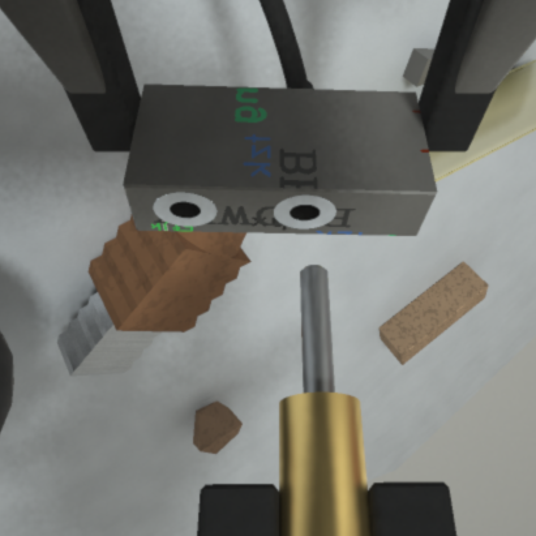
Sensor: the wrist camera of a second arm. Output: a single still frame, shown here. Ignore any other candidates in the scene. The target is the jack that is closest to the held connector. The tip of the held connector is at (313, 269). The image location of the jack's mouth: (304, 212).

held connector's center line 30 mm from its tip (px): (324, 520)
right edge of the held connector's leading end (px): (323, 268)
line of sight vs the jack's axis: 58 degrees
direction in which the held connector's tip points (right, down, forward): [0.00, -0.78, 0.63]
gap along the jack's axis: 10 mm
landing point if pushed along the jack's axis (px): (311, 211)
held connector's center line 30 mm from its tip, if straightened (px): (324, 520)
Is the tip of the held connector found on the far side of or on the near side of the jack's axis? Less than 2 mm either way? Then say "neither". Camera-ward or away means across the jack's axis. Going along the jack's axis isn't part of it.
neither
